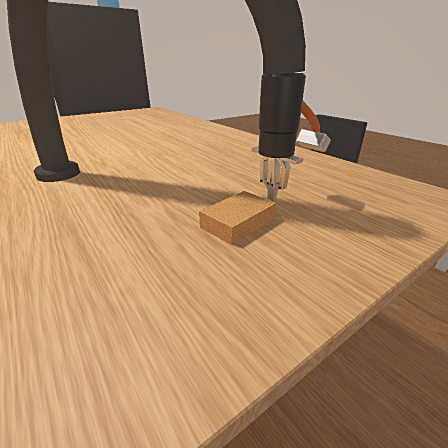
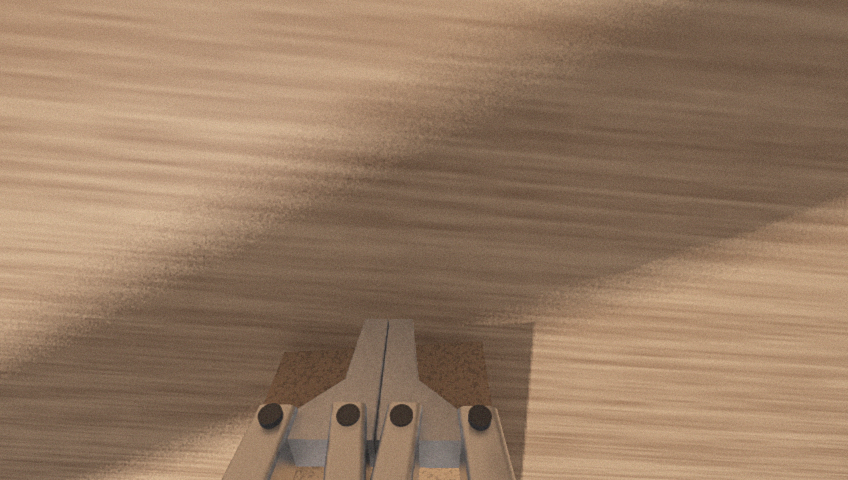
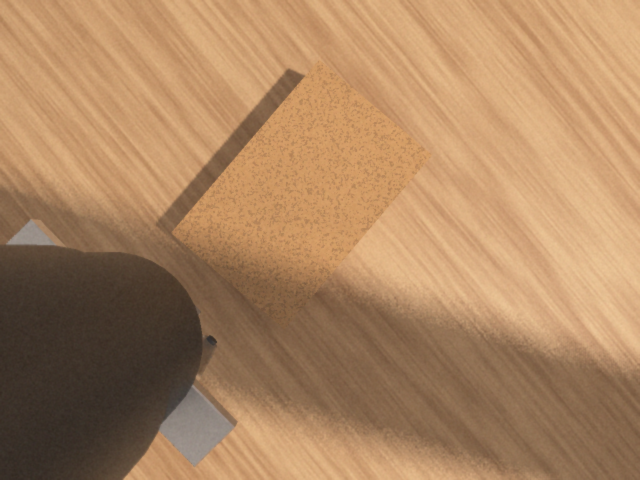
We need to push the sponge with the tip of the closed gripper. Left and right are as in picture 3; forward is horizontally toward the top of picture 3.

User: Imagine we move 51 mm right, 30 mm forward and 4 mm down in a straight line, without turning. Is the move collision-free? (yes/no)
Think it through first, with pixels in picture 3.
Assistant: Path of the gripper's tip: (185, 309) to (292, 246)
Height above the table: 19 mm to 15 mm
After 21 mm, a finger hits the sponge at (209, 265).
Answer: no
